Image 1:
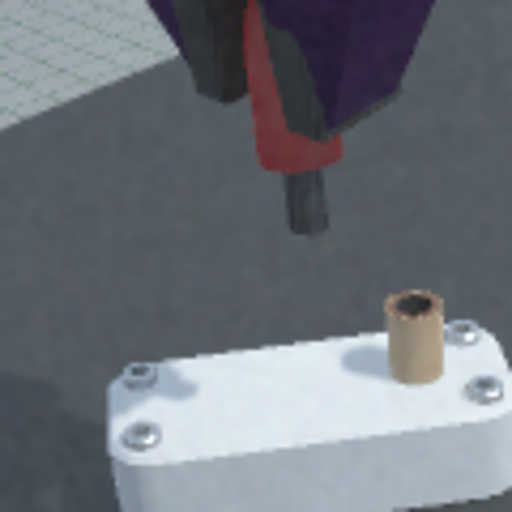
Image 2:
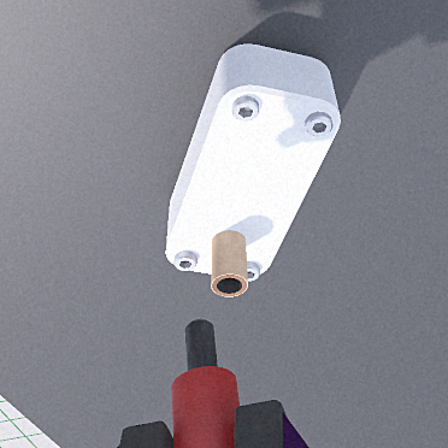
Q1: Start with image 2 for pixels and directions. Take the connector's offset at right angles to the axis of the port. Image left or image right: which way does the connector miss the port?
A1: Image left
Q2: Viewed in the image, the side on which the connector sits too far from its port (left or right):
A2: Left
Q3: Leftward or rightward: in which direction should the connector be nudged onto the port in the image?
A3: Rightward
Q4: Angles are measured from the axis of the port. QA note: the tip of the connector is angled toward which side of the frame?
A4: Left
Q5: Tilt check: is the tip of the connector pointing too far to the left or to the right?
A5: left
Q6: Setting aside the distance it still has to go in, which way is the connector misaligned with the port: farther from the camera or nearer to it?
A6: Nearer
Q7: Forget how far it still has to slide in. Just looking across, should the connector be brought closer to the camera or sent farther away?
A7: farther away
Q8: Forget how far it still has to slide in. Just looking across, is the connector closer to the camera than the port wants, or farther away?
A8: closer
